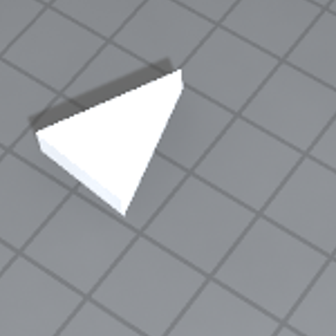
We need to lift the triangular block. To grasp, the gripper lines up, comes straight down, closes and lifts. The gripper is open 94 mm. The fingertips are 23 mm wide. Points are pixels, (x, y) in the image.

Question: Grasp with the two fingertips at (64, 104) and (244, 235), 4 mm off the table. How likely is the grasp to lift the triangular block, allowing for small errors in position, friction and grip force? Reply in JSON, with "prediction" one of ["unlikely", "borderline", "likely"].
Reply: {"prediction": "likely"}
